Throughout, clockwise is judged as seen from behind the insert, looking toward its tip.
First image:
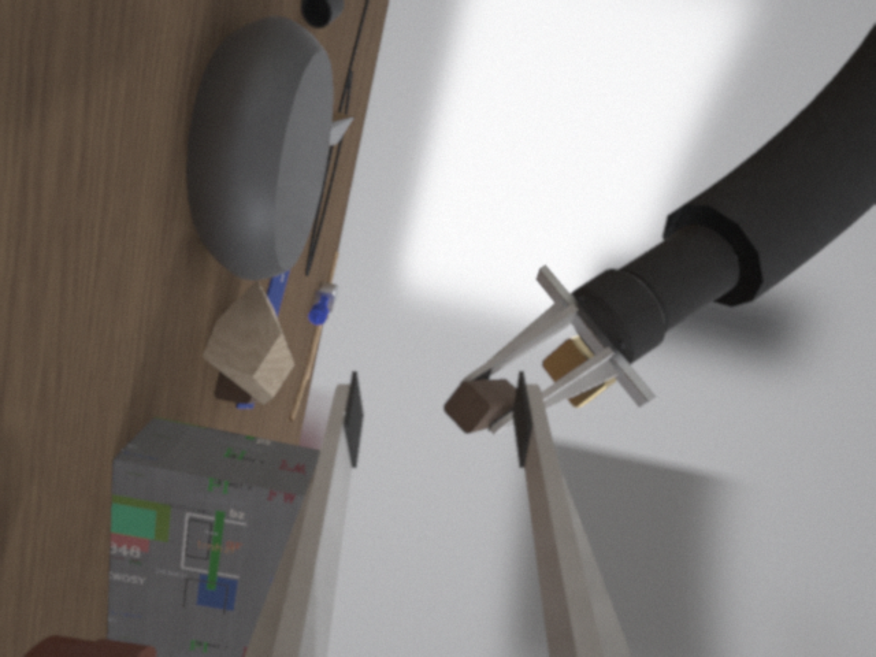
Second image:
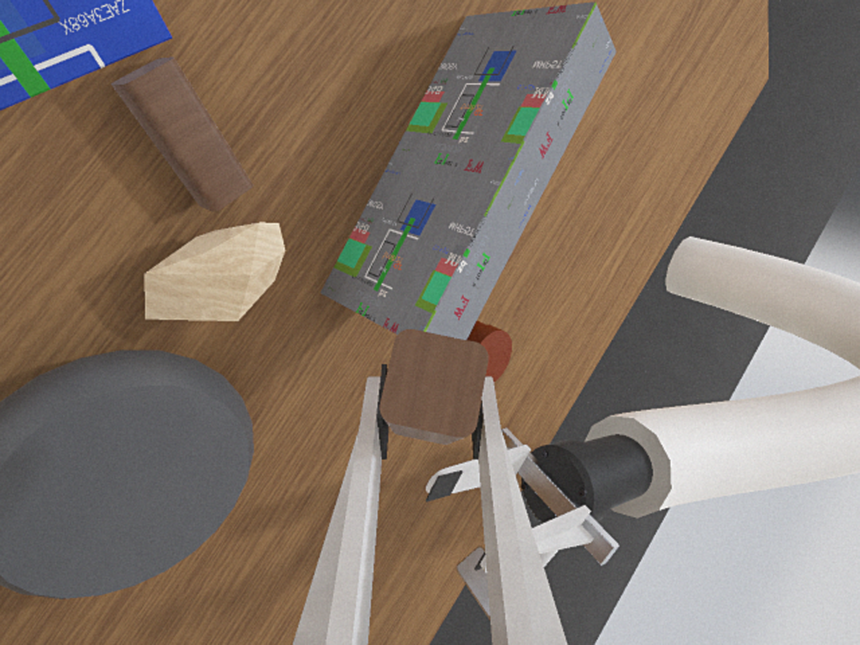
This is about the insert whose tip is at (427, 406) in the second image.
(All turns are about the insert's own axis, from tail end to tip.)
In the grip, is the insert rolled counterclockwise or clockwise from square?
clockwise
